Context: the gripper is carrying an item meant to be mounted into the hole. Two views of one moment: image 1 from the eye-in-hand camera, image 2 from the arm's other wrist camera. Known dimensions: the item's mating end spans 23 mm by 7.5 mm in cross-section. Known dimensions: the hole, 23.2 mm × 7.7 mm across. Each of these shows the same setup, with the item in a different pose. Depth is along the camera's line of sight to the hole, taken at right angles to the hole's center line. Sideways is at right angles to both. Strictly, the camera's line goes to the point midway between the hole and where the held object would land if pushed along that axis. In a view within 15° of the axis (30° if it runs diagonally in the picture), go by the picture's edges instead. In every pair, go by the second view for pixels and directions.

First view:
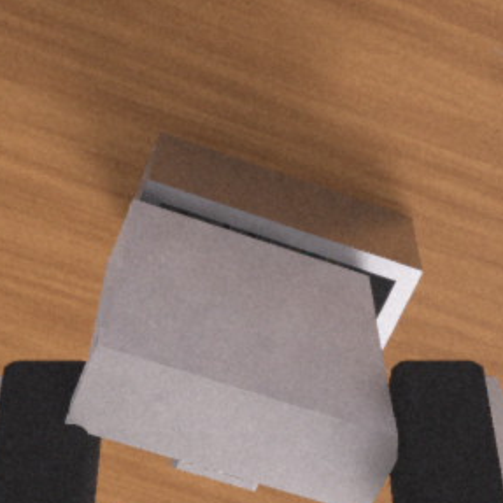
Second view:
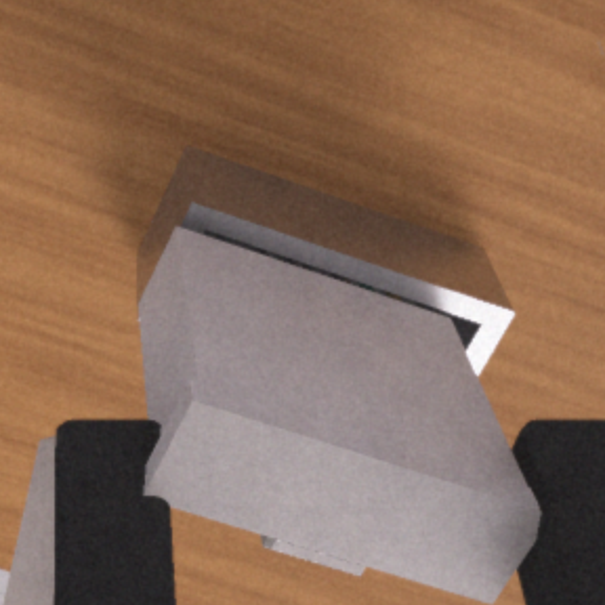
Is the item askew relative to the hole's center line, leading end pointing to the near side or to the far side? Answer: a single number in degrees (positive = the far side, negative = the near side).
-1.1
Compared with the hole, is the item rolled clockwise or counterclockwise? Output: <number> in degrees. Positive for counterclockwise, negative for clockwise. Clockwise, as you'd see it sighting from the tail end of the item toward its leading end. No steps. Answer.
-1.0
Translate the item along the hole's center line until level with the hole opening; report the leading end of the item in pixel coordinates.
(293, 304)

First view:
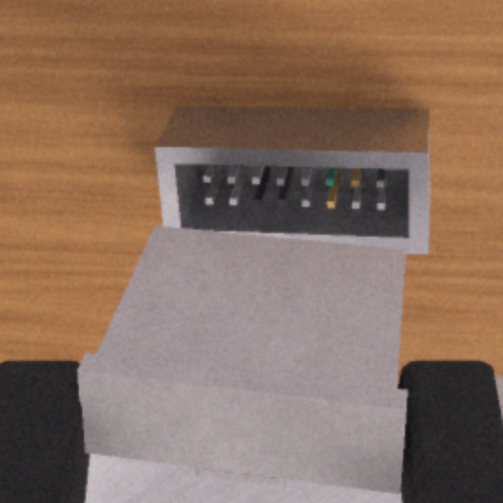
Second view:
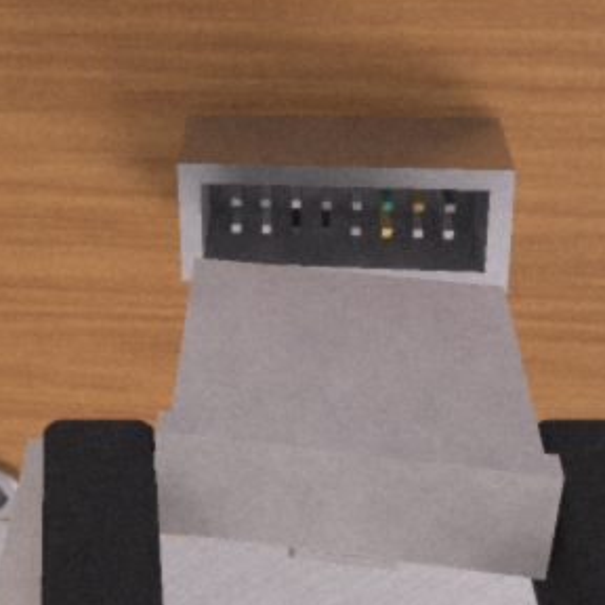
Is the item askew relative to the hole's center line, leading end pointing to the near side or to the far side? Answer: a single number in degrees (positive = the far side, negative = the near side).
0.0
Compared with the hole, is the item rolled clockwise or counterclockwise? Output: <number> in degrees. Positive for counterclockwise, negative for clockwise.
-3.9
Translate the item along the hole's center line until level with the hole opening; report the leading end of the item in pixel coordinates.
(340, 248)

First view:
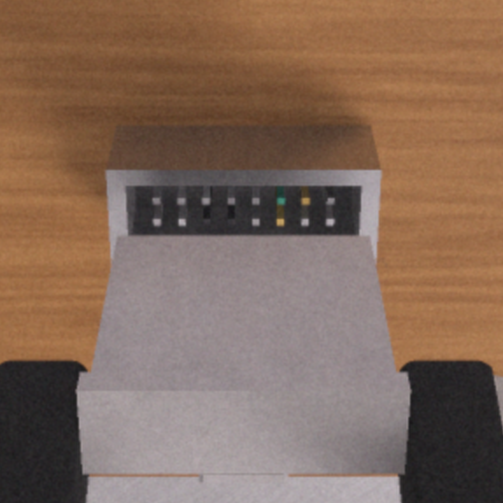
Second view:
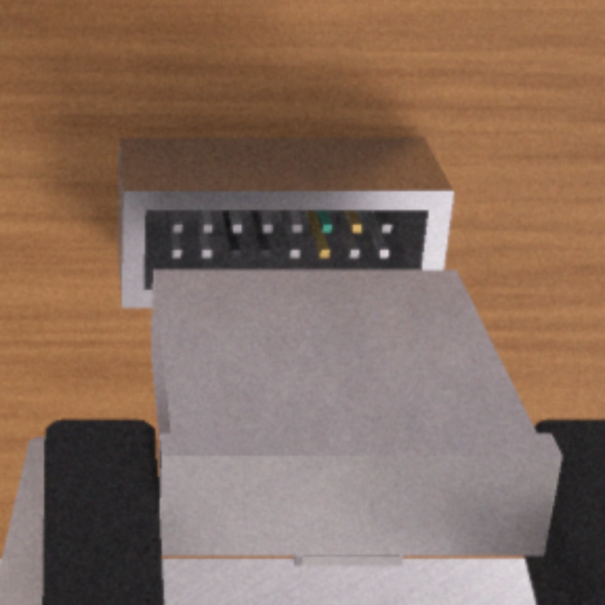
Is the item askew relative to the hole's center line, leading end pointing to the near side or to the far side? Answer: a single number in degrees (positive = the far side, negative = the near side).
0.0
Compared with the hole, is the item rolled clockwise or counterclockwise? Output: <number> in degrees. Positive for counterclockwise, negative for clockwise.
0.0
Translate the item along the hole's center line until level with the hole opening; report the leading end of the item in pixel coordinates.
(284, 250)

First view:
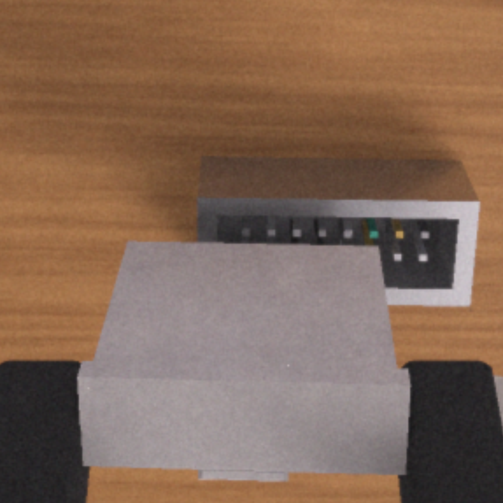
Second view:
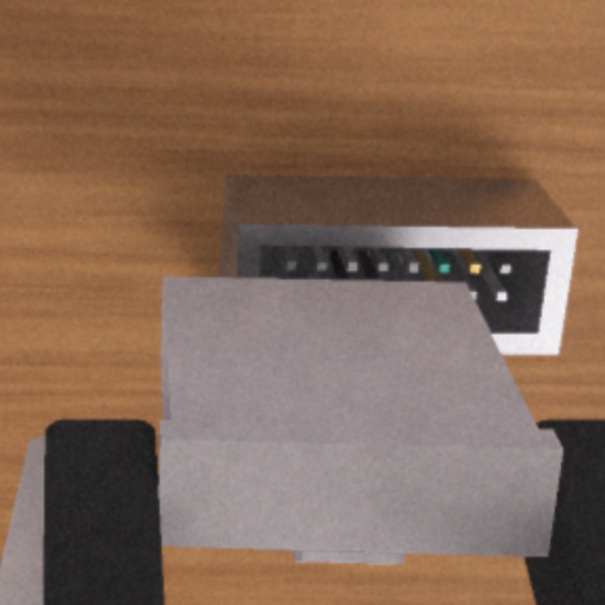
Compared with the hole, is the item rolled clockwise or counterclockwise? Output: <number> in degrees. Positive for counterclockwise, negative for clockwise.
1.0
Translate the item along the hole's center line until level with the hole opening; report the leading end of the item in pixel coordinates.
(300, 292)

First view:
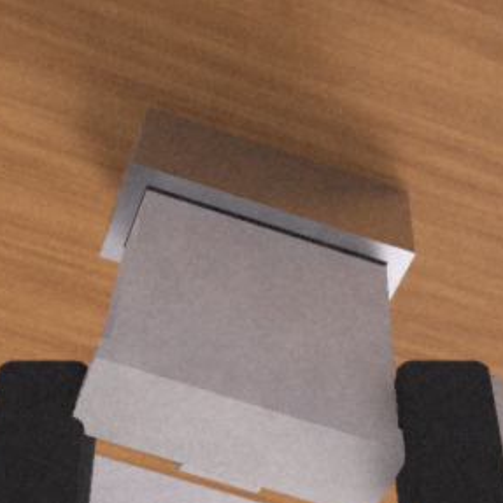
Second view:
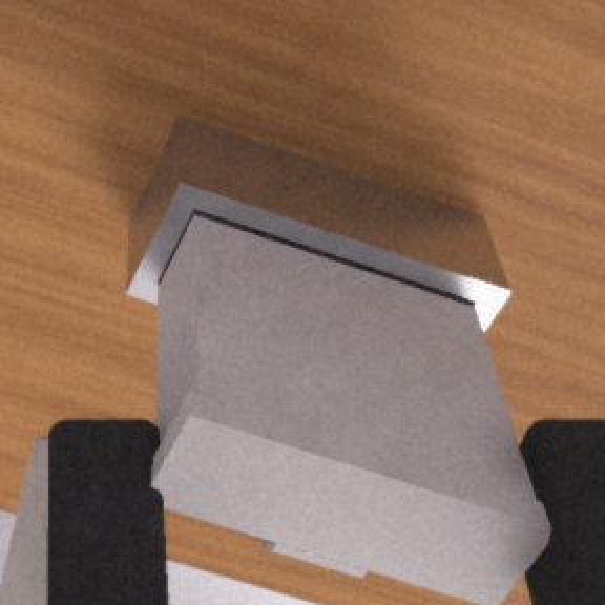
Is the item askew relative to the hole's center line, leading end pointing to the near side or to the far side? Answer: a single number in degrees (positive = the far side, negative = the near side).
0.0
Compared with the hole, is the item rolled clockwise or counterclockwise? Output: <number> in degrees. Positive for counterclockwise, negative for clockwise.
0.0
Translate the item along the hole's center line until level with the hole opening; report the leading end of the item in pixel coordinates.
(315, 294)
